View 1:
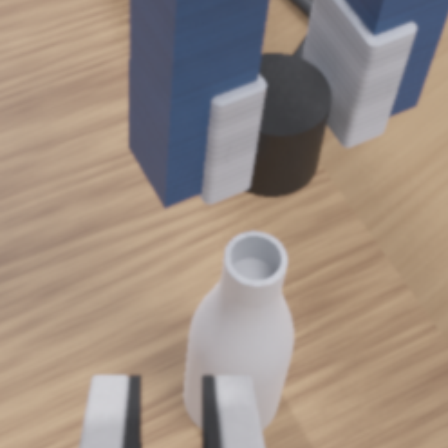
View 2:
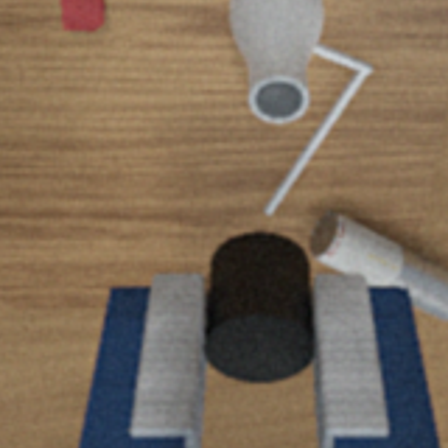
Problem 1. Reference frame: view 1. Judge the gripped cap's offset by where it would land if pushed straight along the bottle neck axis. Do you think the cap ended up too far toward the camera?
Yes

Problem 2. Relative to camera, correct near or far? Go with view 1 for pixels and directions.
Far

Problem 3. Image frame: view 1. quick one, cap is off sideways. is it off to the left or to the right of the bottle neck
to the left

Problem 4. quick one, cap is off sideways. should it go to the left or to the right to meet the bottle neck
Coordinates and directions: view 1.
to the right

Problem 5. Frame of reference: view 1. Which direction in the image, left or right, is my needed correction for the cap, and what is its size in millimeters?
Right, 1.0 mm
